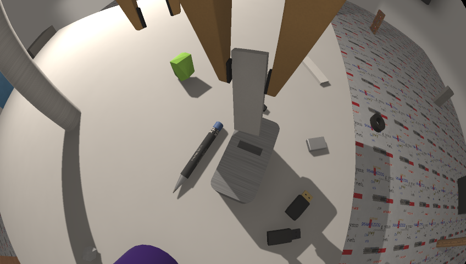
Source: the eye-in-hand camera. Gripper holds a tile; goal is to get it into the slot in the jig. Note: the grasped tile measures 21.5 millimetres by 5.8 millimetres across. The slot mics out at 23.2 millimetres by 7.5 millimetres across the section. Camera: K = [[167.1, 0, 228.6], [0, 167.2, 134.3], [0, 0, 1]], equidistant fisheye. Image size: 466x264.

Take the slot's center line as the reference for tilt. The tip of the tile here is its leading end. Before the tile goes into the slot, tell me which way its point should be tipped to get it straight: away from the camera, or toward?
Away
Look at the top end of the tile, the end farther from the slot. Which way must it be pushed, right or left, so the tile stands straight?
Right
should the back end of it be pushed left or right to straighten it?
right
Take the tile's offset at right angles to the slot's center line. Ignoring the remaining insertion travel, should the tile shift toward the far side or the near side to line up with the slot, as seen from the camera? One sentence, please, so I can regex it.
It should shift toward the near side.
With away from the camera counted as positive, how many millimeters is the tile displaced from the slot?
7.3 mm
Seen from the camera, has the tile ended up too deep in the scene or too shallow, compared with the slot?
Too deep
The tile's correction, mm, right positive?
5.3 mm
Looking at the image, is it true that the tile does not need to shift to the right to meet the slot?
No
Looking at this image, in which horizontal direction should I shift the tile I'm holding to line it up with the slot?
To the right.
